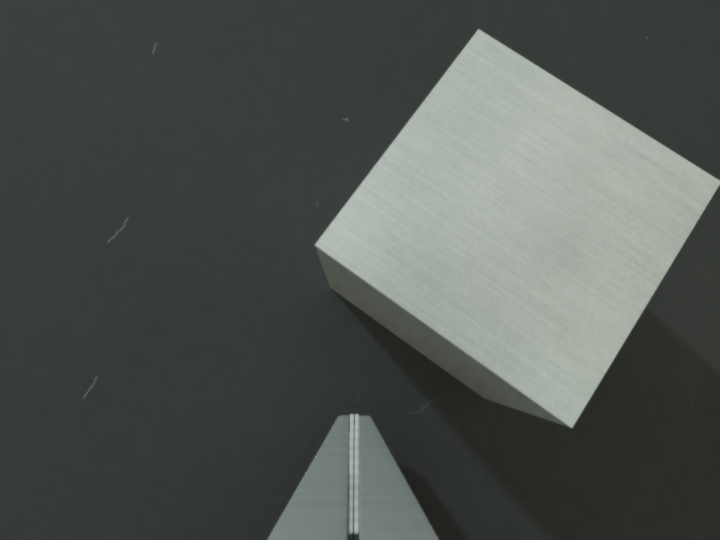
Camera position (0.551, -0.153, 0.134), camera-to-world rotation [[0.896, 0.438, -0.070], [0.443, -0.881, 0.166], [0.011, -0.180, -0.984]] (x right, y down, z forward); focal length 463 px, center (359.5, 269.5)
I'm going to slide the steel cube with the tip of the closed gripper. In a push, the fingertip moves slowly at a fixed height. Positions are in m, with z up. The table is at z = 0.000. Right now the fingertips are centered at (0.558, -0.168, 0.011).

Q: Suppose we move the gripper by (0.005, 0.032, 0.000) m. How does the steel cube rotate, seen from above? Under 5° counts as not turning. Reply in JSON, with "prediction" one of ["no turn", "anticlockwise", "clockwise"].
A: {"prediction": "no turn"}
